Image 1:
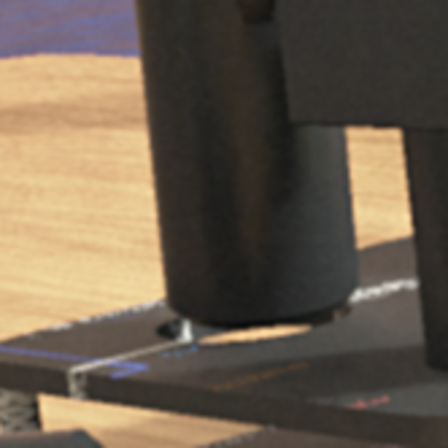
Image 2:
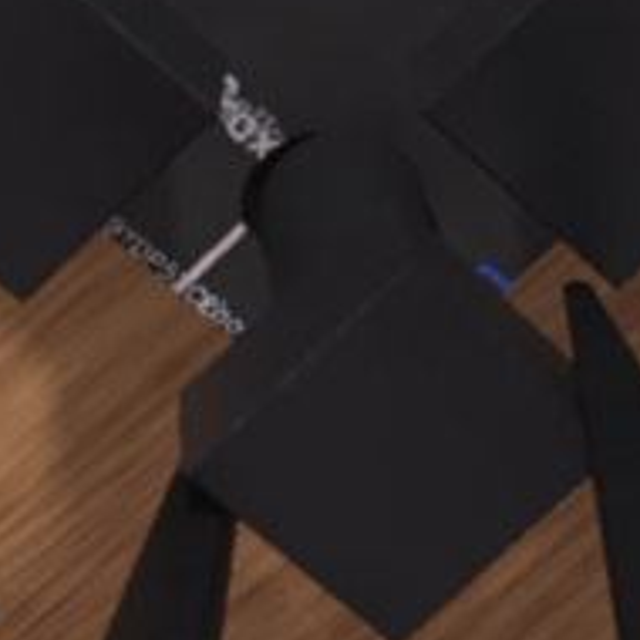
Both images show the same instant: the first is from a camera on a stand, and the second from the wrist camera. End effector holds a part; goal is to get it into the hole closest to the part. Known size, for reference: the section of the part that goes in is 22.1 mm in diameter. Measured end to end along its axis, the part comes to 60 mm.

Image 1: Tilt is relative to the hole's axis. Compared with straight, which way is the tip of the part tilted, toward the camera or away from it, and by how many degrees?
Away from the camera, 5.9°
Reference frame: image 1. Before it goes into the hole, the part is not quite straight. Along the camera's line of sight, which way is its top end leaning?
Toward the camera
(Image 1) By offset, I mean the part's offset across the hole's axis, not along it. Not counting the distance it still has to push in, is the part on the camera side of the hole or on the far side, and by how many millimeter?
On the camera side, 3 mm.
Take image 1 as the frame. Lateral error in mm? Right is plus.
1 mm
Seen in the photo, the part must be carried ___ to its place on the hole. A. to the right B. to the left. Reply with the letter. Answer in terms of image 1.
B
